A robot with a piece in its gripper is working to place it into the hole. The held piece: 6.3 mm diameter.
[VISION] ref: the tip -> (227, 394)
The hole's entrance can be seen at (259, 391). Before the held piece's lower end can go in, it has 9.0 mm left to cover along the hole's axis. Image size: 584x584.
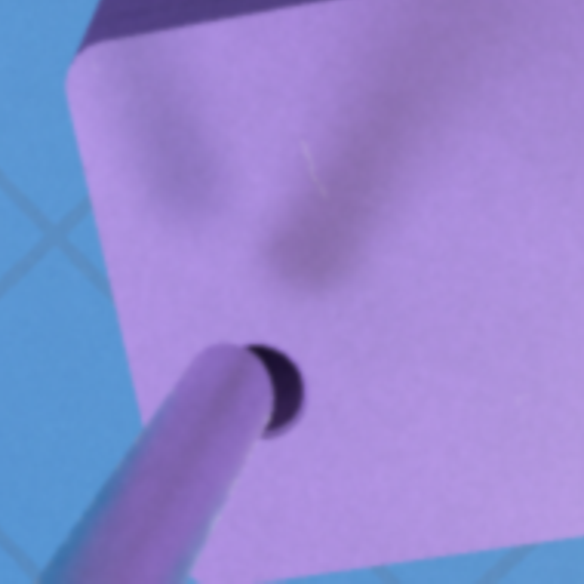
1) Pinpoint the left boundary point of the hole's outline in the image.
(215, 382)

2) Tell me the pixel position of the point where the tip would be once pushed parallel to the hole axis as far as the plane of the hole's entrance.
(239, 314)

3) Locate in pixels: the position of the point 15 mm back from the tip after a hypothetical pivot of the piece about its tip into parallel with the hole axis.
(202, 562)

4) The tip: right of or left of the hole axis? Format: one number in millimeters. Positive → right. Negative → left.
-2.2

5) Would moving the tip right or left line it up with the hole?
right

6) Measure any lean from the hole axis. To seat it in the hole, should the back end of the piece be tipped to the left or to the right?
right

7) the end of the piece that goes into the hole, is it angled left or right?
right

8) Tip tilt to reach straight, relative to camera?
16.2° toward the camera.

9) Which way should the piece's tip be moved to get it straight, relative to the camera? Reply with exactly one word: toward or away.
toward

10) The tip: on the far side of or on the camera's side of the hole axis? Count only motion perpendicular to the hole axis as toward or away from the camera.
camera's side

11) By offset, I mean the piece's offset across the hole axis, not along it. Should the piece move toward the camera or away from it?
away
